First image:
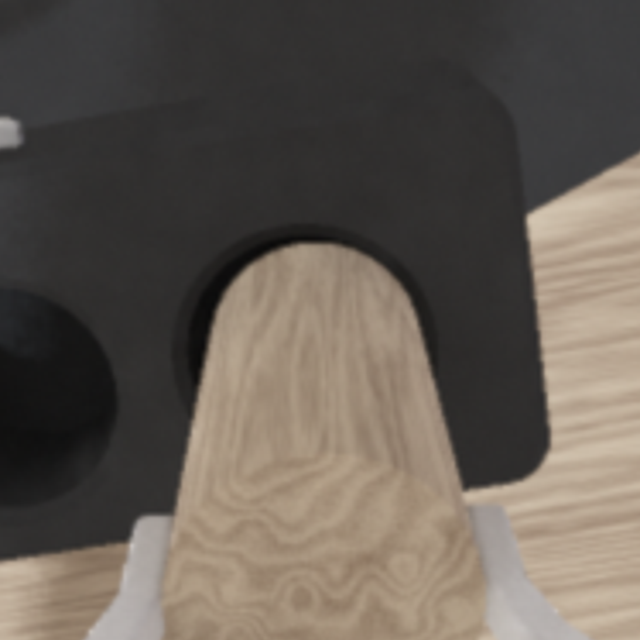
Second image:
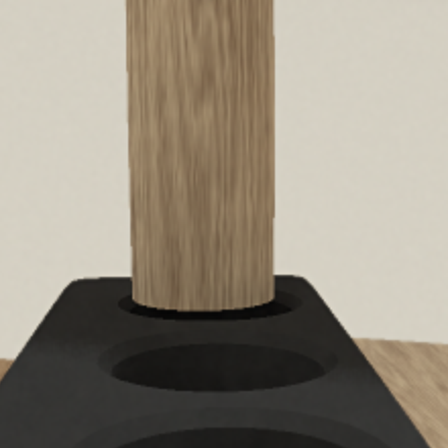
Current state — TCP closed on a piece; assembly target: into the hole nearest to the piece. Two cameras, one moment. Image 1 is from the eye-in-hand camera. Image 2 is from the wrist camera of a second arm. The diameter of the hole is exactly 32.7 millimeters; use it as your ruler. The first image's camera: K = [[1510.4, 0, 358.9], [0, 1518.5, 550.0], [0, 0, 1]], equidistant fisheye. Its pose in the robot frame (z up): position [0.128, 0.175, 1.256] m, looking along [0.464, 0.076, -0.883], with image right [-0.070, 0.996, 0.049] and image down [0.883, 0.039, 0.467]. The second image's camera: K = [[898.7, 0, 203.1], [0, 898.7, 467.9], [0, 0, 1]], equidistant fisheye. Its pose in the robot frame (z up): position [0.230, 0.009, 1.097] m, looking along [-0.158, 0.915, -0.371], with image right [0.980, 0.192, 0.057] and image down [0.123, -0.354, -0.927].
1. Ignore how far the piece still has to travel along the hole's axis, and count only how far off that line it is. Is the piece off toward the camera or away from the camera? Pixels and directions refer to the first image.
toward the camera

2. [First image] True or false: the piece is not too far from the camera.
True
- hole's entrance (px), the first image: (304, 355)
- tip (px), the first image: (315, 345)
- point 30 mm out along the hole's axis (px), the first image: (305, 428)
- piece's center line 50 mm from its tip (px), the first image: (319, 480)
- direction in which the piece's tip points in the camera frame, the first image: [-0.04, -0.41, 0.91]
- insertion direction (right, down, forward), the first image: [-0.04, -0.41, 0.91]
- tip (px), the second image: (203, 296)
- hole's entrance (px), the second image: (210, 301)
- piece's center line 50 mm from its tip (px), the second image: (200, 44)
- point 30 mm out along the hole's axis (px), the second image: (208, 149)
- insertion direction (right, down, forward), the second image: [0.01, 0.93, 0.37]
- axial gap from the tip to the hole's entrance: 0.7 mm
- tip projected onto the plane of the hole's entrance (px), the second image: (203, 299)
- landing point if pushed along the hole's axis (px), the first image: (315, 343)

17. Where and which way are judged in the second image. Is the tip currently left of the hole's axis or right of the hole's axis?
left

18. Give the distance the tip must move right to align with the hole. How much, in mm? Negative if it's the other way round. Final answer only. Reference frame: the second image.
1.4

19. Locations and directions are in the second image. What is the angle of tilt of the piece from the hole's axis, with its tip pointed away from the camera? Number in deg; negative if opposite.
0
